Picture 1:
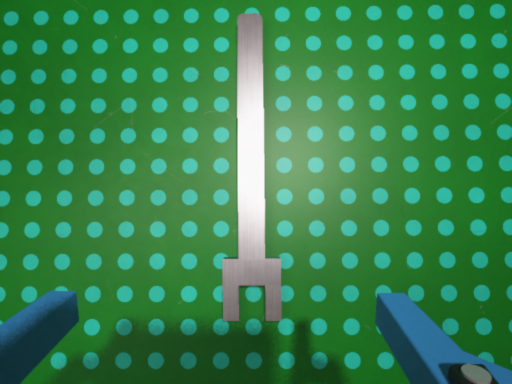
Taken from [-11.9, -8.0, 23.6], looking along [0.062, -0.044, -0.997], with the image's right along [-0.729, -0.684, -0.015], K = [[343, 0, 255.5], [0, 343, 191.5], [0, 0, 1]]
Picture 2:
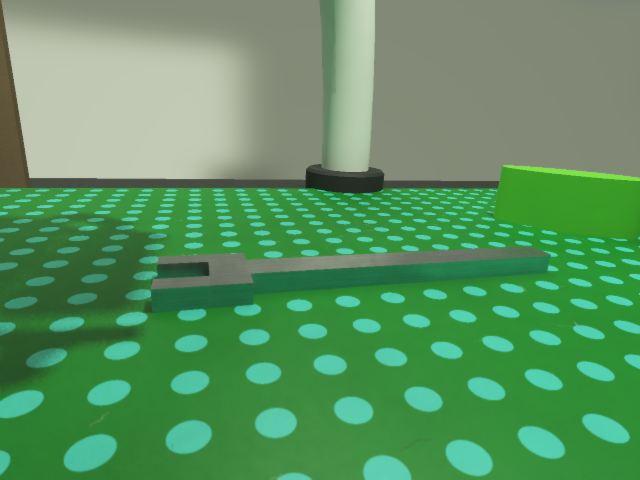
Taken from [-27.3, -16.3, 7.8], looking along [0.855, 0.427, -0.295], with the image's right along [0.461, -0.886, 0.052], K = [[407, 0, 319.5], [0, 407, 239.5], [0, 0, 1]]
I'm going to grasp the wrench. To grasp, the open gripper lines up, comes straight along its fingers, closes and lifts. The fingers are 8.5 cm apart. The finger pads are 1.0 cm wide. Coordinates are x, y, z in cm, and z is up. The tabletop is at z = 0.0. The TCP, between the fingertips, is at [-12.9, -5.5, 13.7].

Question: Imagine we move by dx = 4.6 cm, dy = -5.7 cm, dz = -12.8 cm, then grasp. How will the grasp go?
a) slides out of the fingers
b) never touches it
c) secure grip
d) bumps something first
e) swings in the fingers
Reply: c

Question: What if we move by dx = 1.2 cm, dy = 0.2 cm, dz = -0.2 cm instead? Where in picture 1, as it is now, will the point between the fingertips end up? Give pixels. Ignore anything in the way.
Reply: [193, 283]

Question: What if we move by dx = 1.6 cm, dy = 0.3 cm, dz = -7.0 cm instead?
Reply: [212, 252]

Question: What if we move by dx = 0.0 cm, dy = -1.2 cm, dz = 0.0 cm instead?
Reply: [254, 277]
